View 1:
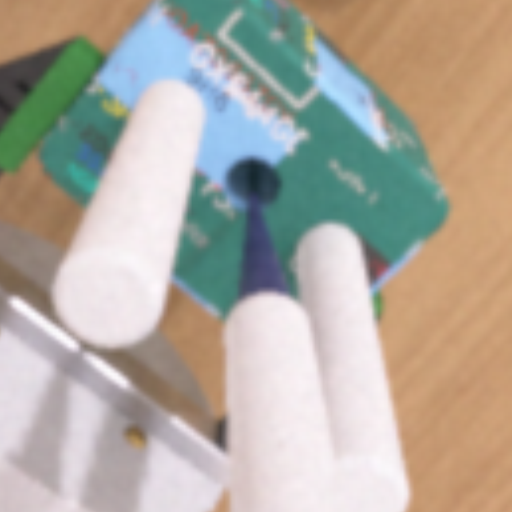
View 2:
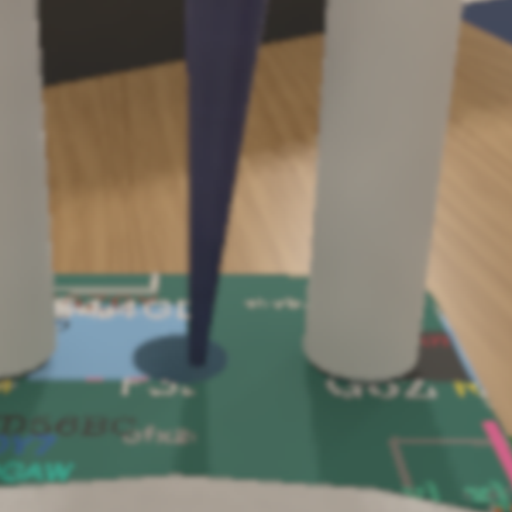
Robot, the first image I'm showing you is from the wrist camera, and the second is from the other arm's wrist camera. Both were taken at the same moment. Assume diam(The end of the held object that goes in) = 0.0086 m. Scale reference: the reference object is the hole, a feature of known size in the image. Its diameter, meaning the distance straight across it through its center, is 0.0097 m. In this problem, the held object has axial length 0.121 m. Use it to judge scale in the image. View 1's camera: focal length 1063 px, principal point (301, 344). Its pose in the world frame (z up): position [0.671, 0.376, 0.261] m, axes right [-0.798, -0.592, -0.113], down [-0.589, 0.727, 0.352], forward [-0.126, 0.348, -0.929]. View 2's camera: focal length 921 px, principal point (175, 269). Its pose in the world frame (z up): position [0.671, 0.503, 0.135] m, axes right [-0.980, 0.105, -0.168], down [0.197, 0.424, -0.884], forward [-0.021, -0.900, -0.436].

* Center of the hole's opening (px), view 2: (180, 357)
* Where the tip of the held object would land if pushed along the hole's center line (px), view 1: (252, 198)
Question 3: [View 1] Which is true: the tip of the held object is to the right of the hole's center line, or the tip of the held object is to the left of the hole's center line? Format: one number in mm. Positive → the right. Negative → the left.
+0.2
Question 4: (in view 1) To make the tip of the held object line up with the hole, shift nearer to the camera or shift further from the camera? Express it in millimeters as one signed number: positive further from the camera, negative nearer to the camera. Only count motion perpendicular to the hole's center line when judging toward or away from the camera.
-2.3
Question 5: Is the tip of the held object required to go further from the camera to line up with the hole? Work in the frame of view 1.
No
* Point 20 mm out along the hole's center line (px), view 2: (180, 165)
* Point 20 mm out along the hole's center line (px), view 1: (249, 226)
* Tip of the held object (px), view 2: (196, 363)
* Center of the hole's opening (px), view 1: (252, 184)
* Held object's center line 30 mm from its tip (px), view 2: (222, 52)
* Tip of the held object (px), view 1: (252, 199)
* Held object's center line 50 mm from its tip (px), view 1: (268, 339)
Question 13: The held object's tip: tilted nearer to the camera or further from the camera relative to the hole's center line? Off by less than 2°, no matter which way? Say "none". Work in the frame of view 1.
none
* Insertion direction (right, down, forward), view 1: [-0.02, -0.45, 0.89]
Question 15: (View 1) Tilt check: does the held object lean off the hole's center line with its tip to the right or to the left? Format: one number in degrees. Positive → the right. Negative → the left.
-3
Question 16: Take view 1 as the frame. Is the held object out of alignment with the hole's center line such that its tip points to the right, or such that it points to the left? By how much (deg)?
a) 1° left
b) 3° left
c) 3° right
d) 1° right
b
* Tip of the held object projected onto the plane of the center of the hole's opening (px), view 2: (196, 366)
